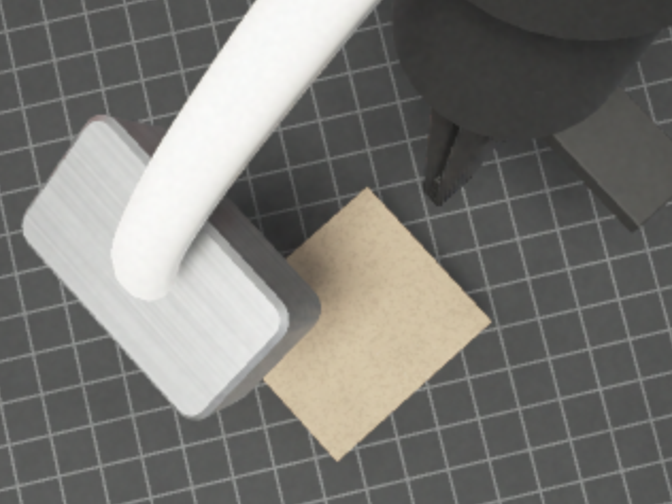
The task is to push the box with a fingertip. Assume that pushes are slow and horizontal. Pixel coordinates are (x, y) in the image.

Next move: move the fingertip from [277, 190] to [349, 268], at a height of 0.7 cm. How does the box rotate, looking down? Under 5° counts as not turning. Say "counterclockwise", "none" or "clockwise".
clockwise
